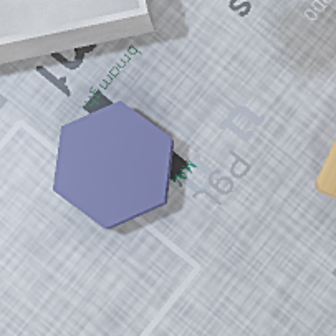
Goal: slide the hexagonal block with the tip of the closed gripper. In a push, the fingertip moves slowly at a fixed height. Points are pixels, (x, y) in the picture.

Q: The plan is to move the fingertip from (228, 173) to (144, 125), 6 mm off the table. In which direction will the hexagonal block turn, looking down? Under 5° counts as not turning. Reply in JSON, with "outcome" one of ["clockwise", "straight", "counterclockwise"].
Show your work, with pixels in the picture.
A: In the picture, it goes mostly left.
The center of mass is at (114, 165).
The push's line passes above the center of mass.
Pushing left, above the center of mass, turns it counterclockwise.
Answer: {"outcome": "counterclockwise"}
